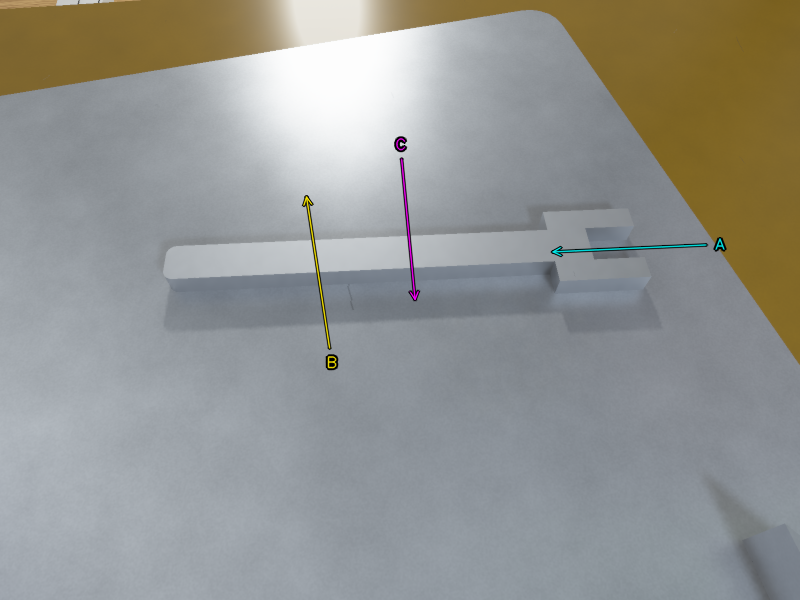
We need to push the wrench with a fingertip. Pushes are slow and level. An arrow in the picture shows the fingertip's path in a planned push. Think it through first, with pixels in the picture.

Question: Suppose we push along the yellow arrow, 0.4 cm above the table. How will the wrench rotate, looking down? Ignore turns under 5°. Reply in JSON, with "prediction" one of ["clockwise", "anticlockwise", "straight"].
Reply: Center of mass: (427, 257)
Path: (329, 348) to (306, 197)
Looking along the push, its line passes 4.2 cm left of the center of mass.
Pushing on the left turns it clockwise.
Answer: {"prediction": "clockwise"}
